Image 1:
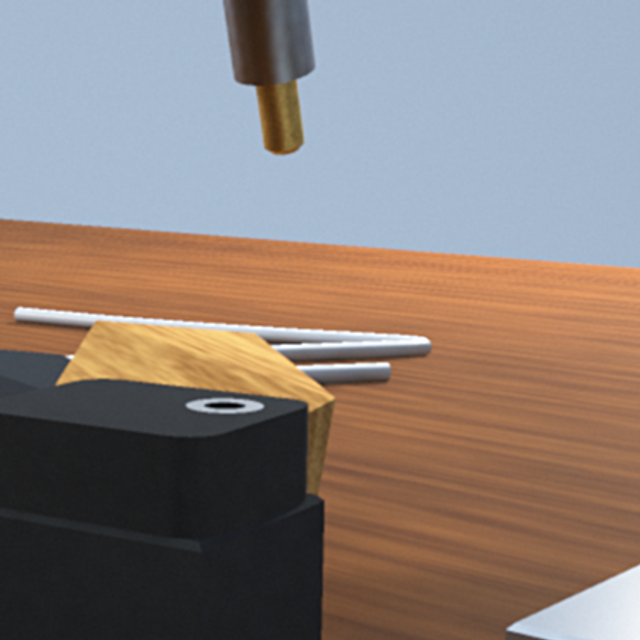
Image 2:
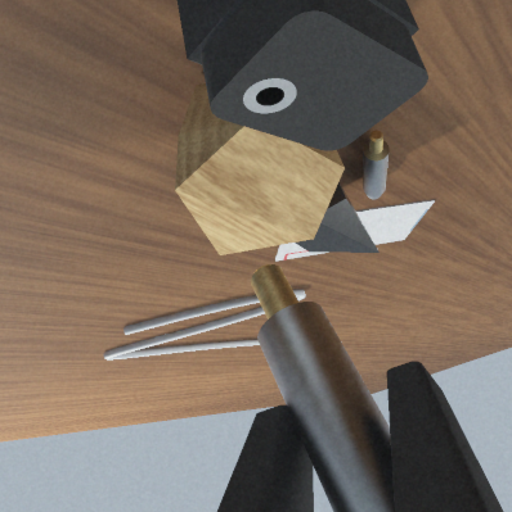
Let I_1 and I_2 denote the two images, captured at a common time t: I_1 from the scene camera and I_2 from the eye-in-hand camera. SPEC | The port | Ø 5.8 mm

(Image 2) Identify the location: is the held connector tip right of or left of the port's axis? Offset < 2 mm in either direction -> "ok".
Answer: left

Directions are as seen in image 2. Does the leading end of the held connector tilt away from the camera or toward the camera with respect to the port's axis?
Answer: away

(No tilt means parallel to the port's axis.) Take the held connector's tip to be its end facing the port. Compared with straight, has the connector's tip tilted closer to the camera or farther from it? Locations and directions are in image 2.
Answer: Farther from the camera.

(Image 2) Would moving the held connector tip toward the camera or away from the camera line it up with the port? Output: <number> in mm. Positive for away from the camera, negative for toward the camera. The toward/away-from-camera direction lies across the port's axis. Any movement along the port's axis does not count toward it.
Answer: -1

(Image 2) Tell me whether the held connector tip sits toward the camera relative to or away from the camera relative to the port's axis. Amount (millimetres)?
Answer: 1 mm away

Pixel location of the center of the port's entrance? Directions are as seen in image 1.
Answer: (225, 405)

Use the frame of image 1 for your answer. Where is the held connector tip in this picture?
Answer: (284, 149)

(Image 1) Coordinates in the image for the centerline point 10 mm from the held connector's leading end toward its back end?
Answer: (275, 78)

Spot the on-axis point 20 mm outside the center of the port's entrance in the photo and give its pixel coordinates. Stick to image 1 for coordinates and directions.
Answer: (226, 261)

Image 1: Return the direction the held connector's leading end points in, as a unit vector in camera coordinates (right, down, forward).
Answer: [0.18, 0.86, 0.47]

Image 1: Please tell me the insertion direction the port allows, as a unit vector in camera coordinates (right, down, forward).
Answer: [0.00, 0.98, 0.18]

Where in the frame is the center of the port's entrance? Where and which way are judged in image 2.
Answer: (270, 96)

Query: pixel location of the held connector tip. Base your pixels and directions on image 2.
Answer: (264, 272)

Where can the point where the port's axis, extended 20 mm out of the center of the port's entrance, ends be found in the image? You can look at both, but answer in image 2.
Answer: (292, 183)

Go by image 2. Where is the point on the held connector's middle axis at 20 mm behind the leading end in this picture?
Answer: (316, 375)

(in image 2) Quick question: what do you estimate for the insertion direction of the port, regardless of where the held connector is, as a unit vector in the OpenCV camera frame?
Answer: [-0.25, -0.86, 0.45]

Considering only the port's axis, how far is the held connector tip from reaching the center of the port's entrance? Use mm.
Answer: 35 mm

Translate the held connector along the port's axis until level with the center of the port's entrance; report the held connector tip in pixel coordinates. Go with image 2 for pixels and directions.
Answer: (230, 107)

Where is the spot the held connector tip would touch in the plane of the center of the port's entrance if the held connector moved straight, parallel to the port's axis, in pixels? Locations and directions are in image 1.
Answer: (280, 402)

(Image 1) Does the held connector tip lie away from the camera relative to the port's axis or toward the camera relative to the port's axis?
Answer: away

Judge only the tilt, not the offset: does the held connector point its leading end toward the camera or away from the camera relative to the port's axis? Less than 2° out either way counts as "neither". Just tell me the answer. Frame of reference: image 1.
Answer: away
